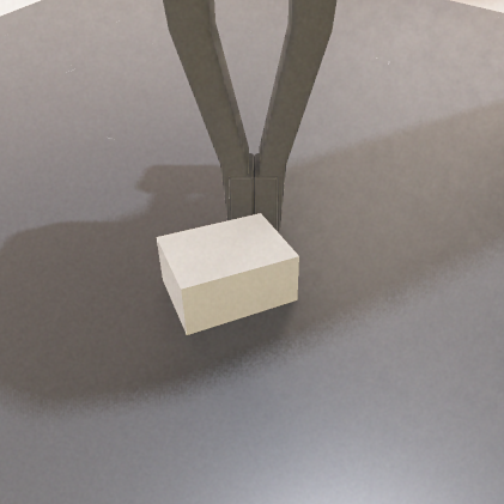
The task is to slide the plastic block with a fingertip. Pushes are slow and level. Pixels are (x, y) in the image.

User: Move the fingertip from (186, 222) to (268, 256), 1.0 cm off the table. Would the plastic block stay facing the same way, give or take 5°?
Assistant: No.
